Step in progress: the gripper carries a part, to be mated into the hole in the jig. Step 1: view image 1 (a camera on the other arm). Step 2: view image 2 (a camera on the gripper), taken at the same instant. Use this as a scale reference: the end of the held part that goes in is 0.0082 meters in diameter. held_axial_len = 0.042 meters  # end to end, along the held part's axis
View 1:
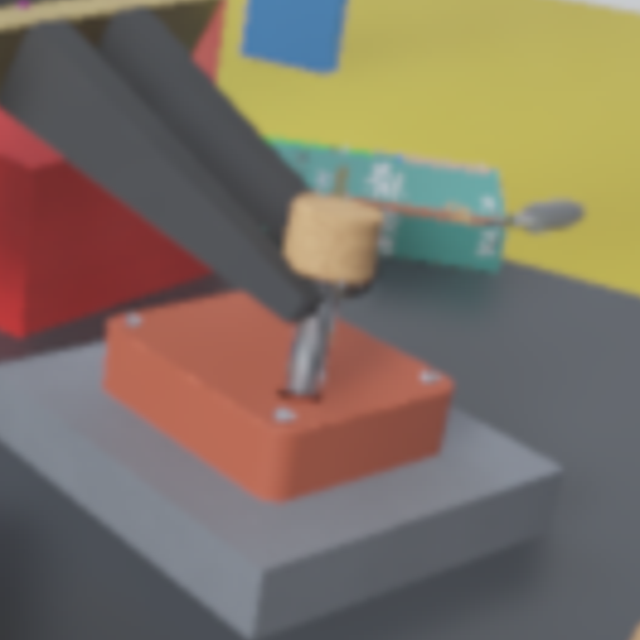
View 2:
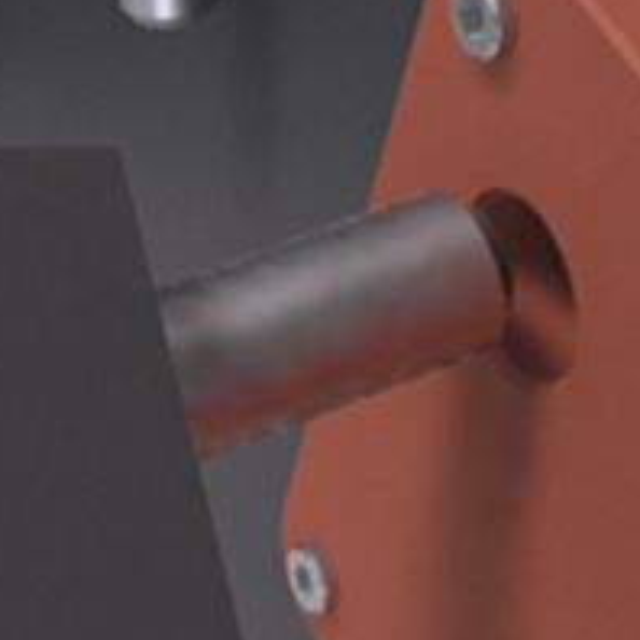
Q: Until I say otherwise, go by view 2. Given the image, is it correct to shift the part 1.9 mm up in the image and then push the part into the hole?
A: No. That move goes the wrong way. Swing the part's back end 5° up in the image and 4° closer to the camera, pivoting on its tip. Move the part 1.9 mm down in the image. Then guide it straight in.
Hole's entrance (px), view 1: (300, 394)
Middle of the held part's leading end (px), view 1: (301, 392)
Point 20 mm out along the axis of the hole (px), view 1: (313, 310)
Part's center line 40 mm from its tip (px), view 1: (337, 216)
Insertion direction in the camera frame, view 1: [-0.10, 0.94, 0.33]
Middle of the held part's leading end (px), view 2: (483, 260)
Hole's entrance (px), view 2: (517, 292)
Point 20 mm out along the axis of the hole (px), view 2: (139, 393)
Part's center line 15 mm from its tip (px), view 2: (203, 365)
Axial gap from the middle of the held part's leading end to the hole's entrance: 1.4 mm
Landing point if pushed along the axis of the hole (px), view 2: (509, 253)
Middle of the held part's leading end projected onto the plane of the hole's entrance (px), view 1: (300, 398)
